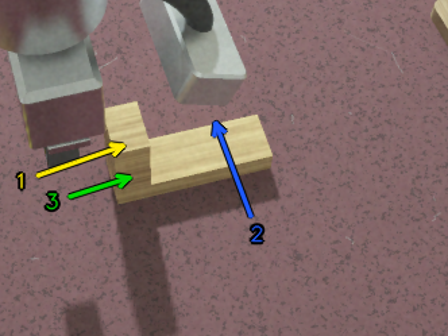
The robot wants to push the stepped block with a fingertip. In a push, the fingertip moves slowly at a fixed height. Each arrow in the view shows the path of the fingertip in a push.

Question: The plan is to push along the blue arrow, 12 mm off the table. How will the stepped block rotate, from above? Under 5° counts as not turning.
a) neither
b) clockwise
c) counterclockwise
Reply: c
